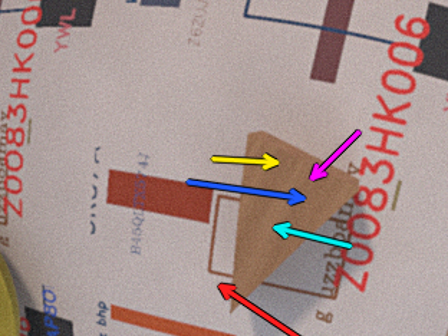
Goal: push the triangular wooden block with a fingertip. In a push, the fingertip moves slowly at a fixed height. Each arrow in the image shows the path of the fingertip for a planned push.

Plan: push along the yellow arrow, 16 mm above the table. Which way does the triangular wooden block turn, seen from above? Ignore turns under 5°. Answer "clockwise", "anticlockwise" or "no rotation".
clockwise

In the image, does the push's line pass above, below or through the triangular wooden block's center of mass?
Above it

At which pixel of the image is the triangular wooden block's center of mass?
(281, 208)

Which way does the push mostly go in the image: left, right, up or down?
right

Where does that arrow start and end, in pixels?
From (213, 159) to (276, 162)
